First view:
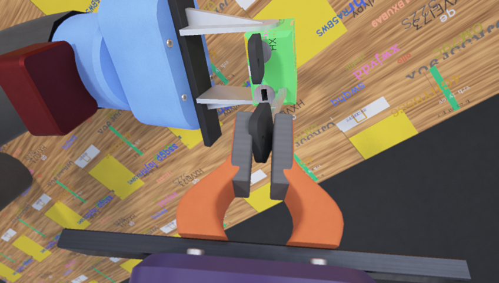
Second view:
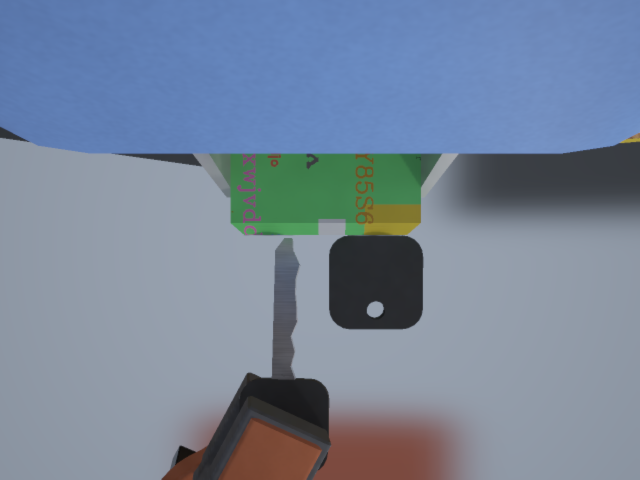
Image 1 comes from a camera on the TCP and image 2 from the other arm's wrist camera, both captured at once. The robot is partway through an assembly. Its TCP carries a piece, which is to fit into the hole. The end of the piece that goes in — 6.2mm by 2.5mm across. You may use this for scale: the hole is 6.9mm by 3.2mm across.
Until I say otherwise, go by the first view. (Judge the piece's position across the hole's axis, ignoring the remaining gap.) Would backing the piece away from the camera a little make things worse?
No

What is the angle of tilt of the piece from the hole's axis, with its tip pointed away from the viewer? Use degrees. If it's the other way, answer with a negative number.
-3

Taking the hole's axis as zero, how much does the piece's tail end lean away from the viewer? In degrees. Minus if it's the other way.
3

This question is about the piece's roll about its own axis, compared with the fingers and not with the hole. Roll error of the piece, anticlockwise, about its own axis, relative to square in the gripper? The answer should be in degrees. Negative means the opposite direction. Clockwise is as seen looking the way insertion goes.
12
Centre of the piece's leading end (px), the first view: (284, 88)
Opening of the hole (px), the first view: (264, 94)
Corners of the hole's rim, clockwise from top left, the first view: (260, 89), (266, 88), (267, 100), (262, 100)
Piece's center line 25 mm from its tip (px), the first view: (273, 110)
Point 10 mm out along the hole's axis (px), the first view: (262, 102)
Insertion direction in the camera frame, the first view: [0.17, -0.54, 0.83]
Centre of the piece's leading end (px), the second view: (288, 238)
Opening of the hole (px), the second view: (270, 235)
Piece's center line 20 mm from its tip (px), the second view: (286, 321)
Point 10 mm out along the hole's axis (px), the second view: (271, 279)
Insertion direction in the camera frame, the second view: [0.00, -1.00, -0.02]
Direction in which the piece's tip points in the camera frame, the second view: [0.02, -0.99, 0.13]
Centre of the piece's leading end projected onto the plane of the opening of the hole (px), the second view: (288, 235)
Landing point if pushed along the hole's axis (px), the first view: (284, 88)

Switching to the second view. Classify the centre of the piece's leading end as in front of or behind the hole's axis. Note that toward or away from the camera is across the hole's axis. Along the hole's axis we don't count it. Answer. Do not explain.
Behind

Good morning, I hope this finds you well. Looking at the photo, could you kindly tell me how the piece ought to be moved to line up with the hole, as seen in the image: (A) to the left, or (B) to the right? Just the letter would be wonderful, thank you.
A
